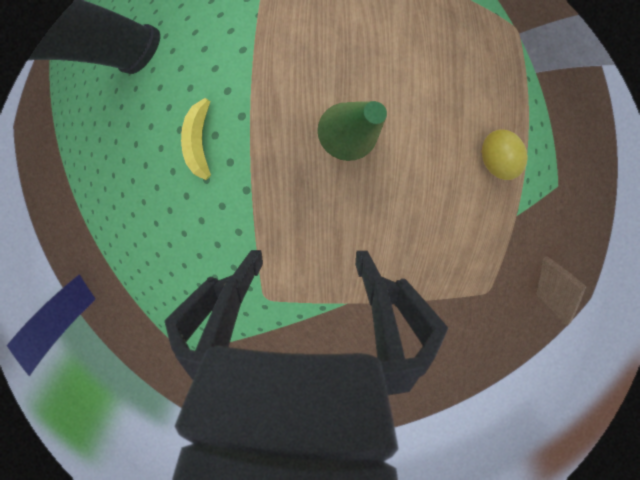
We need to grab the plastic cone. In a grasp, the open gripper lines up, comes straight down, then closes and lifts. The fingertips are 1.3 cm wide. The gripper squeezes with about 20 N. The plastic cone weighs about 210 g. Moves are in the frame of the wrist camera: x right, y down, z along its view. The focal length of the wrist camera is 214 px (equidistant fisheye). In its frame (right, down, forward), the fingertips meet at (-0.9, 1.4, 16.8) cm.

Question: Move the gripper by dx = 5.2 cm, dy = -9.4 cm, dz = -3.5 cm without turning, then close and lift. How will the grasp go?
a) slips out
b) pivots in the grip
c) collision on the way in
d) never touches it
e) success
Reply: e

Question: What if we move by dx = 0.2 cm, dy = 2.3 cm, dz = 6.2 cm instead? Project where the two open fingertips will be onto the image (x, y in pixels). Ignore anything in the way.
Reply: (279, 273) and (348, 273)

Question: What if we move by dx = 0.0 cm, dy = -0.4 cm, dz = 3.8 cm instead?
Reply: (272, 250) and (349, 250)
